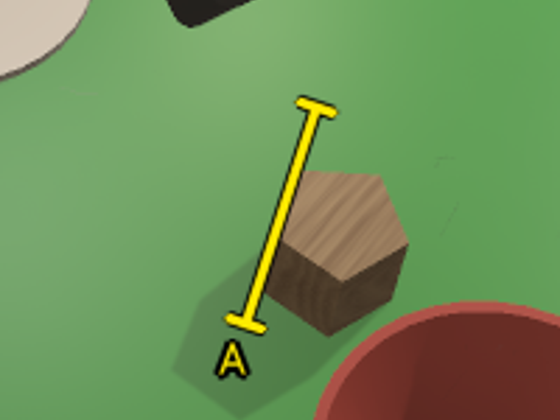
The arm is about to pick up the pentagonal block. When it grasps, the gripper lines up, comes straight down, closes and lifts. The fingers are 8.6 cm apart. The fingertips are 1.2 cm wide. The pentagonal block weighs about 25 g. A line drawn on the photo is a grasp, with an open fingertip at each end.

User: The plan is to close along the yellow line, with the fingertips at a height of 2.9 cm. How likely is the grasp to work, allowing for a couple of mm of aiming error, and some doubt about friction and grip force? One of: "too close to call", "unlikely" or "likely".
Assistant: likely
